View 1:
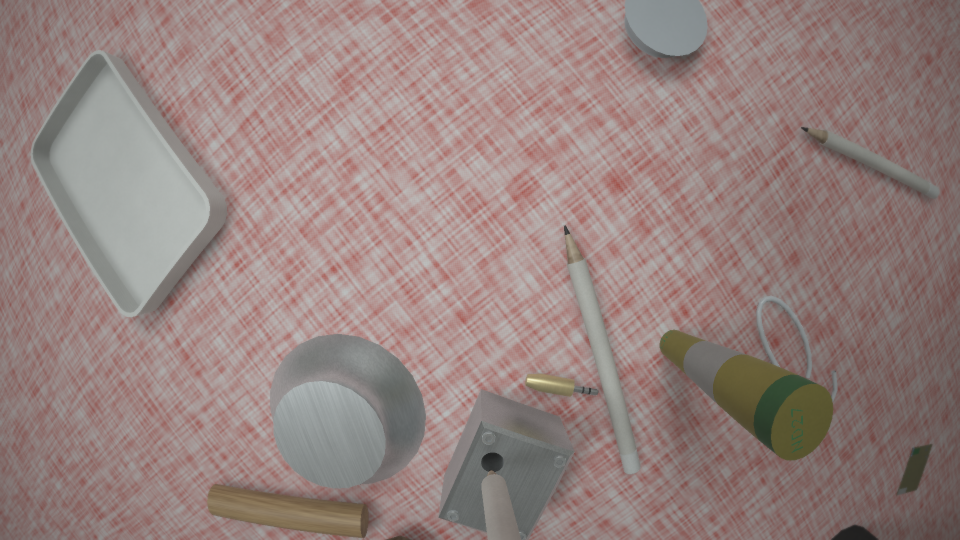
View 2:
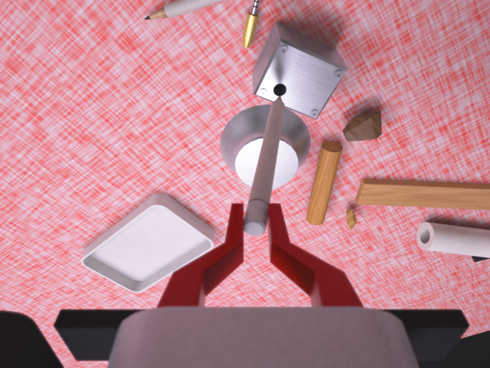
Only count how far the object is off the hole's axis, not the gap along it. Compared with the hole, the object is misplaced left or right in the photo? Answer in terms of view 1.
Left
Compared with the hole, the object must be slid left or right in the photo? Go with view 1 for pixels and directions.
Right
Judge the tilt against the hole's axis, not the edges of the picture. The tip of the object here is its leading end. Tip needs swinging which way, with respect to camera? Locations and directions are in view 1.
Toward the camera.
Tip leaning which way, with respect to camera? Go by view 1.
Away from the camera.
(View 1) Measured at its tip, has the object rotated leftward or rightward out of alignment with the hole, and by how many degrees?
Leftward, 3°
